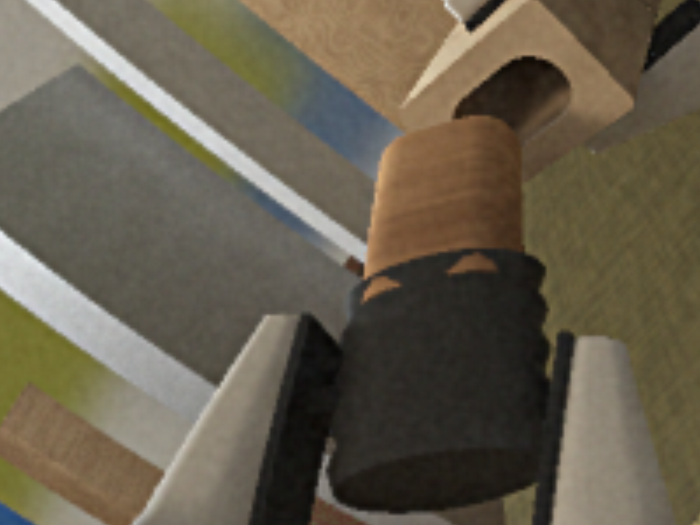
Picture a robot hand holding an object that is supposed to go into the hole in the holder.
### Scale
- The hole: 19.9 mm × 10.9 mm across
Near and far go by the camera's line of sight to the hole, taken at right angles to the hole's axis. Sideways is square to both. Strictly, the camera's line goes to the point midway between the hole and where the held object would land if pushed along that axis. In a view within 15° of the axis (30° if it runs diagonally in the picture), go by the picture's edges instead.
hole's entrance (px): (510, 109)
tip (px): (450, 153)
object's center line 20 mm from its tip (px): (443, 261)
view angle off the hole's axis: 35.6°
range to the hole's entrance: 11.9 cm
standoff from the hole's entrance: 6.8 mm
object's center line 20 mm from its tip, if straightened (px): (401, 251)
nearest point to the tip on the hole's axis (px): (497, 136)
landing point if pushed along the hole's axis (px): (464, 126)
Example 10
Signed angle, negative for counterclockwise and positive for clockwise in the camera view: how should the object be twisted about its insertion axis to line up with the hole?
-29.4°
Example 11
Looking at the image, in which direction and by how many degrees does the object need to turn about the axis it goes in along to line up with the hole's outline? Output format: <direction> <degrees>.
counterclockwise 29.4
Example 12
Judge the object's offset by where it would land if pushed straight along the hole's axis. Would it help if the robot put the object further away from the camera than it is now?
No
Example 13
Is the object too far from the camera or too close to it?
Too far from the camera, by 6.2 mm.
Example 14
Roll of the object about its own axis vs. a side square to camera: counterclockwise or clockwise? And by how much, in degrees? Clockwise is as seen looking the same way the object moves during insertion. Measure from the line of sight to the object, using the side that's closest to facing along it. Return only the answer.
counterclockwise, 23.5°
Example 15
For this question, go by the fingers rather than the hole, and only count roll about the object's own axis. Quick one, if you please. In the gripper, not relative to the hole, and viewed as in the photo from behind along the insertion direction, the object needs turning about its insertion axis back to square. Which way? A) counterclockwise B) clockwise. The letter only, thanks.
B
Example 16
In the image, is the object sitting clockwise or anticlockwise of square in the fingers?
anticlockwise
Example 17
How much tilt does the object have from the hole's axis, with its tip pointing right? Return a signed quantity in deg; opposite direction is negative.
-14.5
